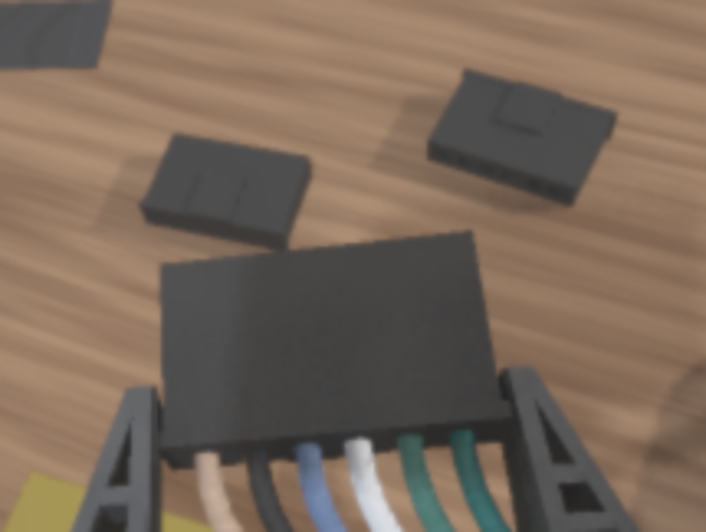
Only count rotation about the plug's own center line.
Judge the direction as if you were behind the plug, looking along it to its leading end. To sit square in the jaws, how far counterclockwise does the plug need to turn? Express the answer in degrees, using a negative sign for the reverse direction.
-5
